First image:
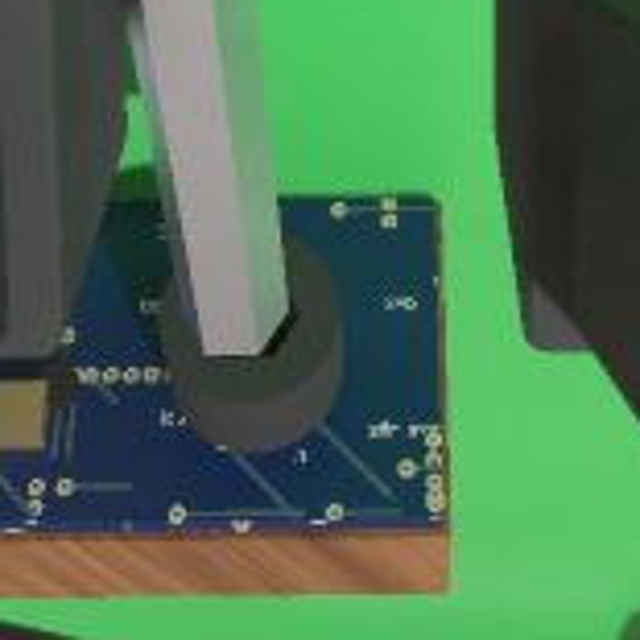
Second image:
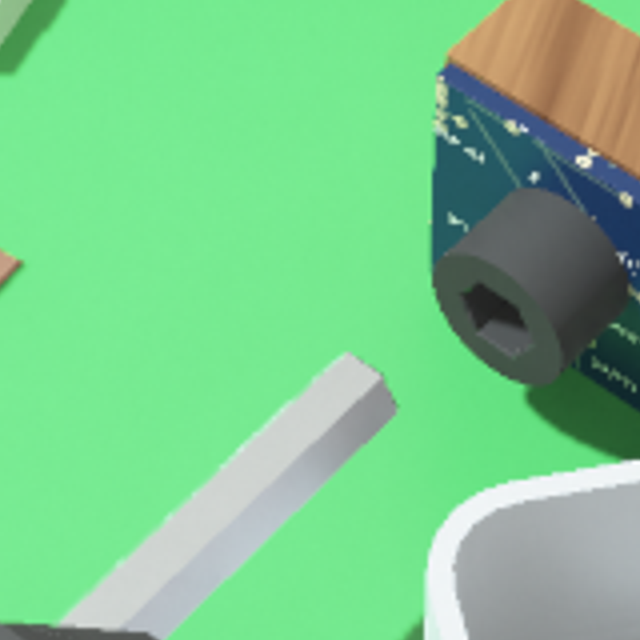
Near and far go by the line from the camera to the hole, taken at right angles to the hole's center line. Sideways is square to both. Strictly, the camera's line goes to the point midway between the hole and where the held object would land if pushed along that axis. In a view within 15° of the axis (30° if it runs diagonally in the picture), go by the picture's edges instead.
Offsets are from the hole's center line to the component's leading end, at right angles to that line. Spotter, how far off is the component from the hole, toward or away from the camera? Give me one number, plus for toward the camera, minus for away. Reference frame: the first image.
+10.3 mm

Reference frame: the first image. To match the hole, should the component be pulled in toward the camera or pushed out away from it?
Pushed out

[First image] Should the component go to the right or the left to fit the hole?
It should go to the right.

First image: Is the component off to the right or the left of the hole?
It's off to the left.

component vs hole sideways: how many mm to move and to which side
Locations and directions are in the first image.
1.3 mm, right
